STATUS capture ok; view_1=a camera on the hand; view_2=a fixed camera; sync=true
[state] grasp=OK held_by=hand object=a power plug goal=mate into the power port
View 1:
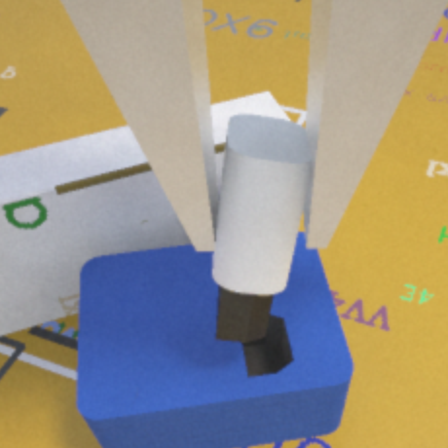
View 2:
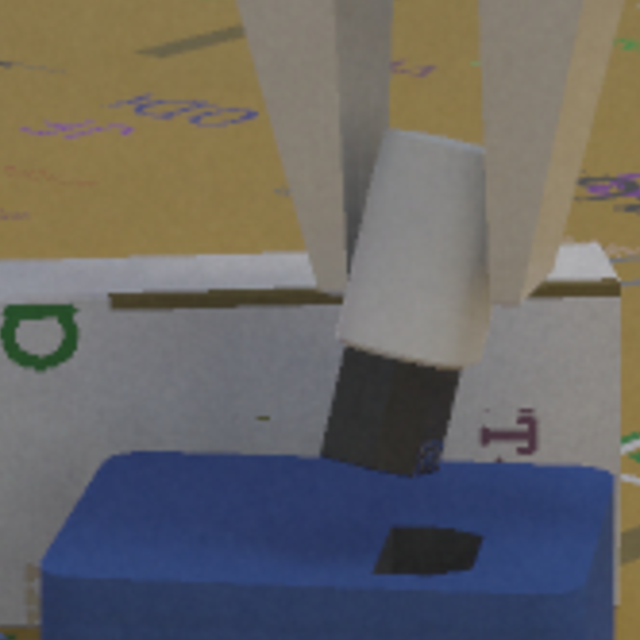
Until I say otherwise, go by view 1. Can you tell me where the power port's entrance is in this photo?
(265, 342)
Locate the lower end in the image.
(240, 317)
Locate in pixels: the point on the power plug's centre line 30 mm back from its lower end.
(263, 176)
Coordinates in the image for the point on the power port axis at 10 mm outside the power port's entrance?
(265, 313)
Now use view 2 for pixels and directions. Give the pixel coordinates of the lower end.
(381, 464)
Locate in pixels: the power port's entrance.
(430, 551)
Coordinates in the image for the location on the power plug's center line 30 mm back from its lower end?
(442, 201)
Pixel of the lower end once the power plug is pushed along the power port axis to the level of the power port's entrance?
(382, 549)
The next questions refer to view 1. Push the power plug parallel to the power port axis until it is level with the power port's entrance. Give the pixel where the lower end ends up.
(242, 345)
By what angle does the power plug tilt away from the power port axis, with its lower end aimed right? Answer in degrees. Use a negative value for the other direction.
-10
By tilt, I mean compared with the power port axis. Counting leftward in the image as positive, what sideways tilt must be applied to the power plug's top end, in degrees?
10°
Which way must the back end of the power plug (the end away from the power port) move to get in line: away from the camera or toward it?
Toward it
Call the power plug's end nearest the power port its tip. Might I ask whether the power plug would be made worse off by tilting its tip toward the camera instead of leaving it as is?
Yes
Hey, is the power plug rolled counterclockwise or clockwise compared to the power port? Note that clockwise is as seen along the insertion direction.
Clockwise
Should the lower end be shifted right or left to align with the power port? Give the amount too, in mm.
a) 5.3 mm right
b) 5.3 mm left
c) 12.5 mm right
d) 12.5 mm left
a
